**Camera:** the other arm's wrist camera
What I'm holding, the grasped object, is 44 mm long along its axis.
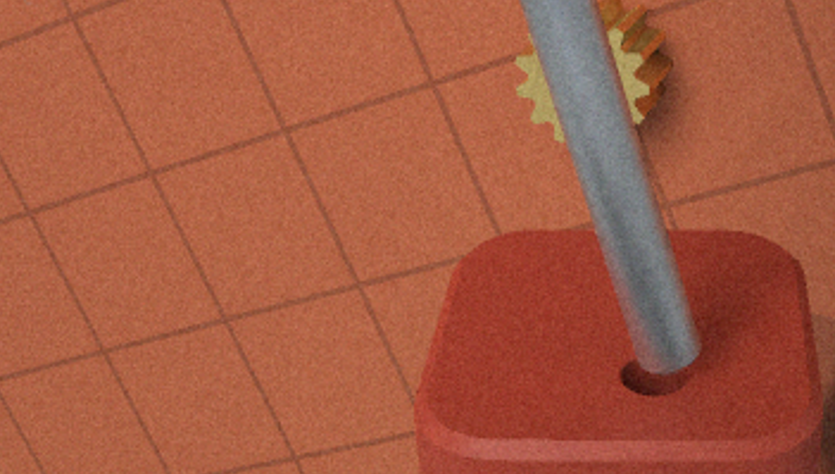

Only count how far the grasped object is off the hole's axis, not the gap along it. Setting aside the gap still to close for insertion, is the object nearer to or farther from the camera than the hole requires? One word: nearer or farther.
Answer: nearer
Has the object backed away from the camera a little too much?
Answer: No
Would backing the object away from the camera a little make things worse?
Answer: No
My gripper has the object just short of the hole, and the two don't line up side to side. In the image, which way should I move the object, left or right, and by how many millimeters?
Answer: Left, 1.3 mm
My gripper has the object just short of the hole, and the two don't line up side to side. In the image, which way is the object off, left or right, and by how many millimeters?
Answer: Right, 1.3 mm
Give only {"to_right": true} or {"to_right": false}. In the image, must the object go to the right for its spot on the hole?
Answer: {"to_right": false}
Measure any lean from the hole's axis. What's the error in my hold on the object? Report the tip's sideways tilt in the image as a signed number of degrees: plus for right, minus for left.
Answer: 15°
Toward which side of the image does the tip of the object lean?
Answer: Right
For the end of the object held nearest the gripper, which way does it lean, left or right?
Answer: left
